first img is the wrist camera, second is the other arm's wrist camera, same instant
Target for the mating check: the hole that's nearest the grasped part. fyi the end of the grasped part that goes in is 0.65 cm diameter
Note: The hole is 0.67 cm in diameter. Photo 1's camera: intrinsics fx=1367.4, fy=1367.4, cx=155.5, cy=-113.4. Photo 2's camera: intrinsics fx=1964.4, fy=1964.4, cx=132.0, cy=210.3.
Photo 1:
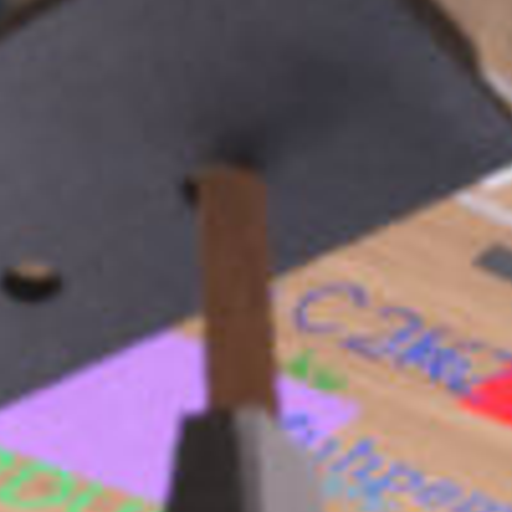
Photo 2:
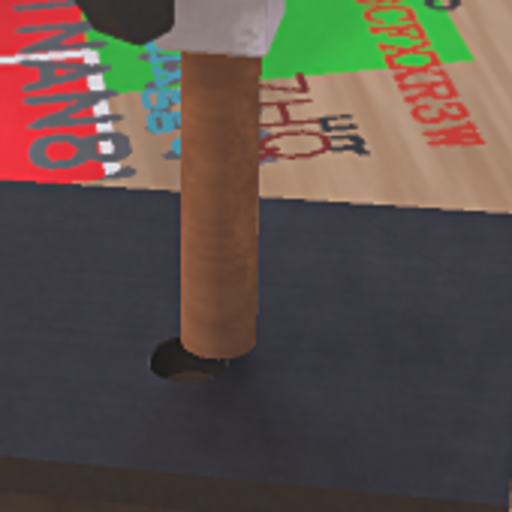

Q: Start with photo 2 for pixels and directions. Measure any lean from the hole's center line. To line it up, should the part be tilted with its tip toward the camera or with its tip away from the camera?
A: Tilt it 3° with its tip away from the camera.
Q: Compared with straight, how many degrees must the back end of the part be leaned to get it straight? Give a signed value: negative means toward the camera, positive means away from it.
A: -3°
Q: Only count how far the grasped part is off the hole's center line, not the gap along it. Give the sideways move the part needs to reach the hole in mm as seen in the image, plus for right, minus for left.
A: -2.7 mm
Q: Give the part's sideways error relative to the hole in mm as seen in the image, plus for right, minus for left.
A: +2.7 mm
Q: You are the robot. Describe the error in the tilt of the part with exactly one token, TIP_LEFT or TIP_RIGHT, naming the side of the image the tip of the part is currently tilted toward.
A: TIP_LEFT
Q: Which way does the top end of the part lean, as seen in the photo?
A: Right
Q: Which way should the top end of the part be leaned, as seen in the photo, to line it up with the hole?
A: Left
